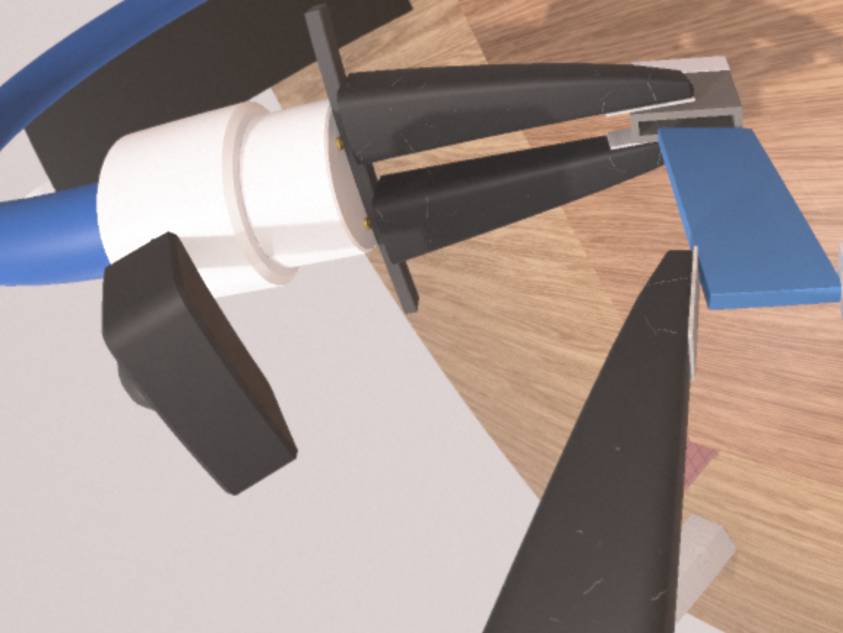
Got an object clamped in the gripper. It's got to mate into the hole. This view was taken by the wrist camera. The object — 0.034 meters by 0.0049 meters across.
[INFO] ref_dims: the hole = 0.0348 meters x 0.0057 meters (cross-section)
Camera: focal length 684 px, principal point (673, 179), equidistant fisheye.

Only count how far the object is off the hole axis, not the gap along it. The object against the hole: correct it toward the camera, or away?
toward the camera
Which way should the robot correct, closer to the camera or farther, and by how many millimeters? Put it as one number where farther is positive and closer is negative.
-2.8 mm
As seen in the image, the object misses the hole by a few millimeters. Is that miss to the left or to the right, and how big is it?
To the right, 6.0 mm
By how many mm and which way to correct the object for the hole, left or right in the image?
6.0 mm left
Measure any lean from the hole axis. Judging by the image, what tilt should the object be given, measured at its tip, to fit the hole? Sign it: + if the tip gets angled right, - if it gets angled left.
6°
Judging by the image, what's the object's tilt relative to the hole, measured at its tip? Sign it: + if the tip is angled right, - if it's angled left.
-6°
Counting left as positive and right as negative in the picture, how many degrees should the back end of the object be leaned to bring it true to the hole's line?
6°
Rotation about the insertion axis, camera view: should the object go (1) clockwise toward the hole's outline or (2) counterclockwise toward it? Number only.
2
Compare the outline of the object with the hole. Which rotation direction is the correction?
Counterclockwise
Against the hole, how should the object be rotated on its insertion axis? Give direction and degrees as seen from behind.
Anticlockwise 7°
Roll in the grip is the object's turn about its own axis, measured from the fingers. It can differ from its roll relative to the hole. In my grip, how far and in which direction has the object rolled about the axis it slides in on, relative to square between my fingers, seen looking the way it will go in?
7° clockwise
